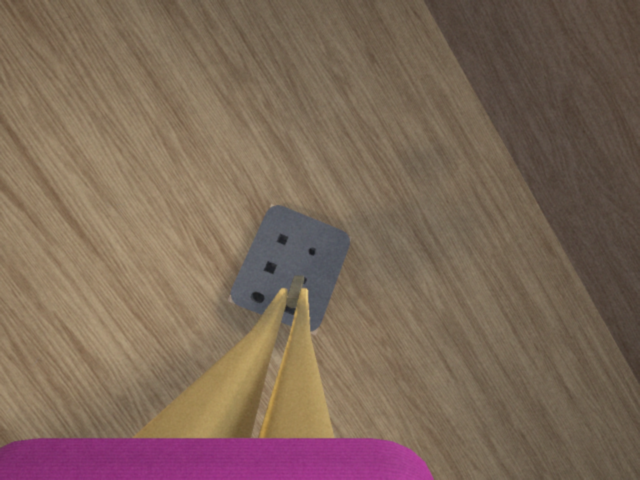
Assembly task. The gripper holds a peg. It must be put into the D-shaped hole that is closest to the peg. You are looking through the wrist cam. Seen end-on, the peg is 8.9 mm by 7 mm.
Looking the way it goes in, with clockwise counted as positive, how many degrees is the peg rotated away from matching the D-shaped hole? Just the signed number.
-22
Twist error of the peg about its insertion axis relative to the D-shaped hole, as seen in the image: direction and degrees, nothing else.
counterclockwise 22°
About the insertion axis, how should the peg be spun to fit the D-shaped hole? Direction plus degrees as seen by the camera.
CW 22°
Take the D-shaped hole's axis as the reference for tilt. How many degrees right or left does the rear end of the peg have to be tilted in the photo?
6° right.
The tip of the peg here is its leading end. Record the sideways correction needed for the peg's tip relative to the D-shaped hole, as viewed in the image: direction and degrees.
Left, 6°
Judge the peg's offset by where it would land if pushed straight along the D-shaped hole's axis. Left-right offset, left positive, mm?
3 mm
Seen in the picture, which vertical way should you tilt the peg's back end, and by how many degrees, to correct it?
Up, 20°
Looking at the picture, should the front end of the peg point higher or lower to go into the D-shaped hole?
lower
